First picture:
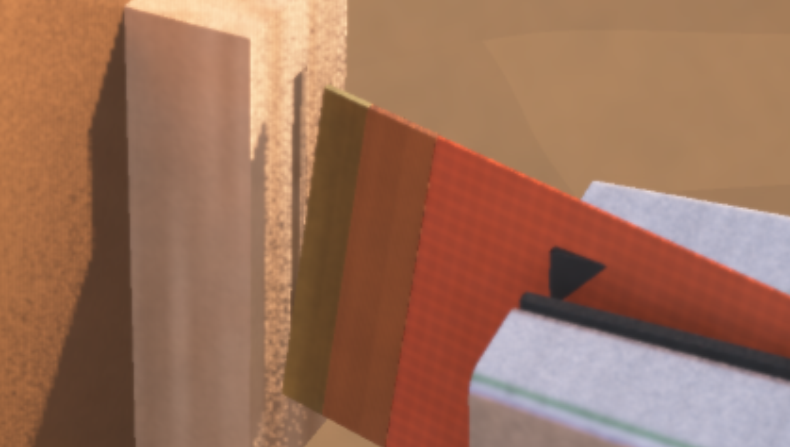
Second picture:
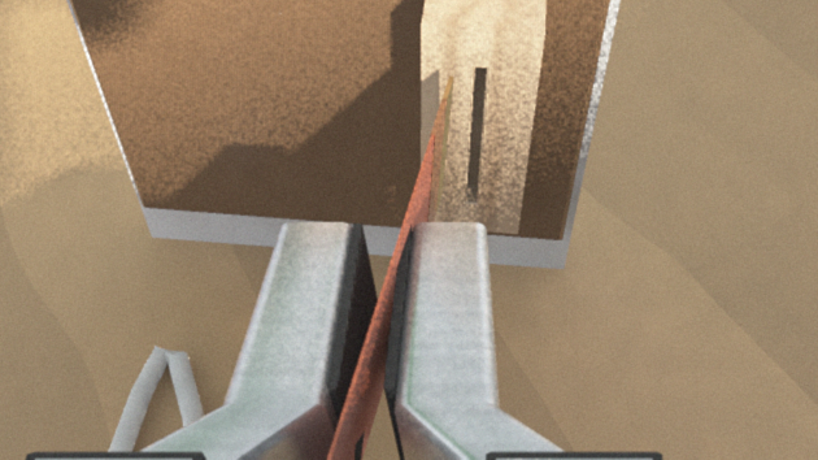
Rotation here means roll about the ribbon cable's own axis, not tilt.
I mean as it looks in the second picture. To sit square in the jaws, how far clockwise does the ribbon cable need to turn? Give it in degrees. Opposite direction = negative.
-7
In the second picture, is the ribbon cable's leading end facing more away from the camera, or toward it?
away
